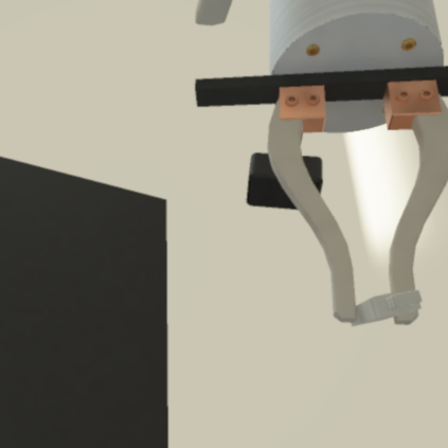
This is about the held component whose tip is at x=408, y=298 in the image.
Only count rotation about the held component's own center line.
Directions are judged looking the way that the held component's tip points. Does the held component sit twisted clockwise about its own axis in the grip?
yes
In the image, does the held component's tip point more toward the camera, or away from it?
toward
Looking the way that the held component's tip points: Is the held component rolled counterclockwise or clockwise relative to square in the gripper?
clockwise
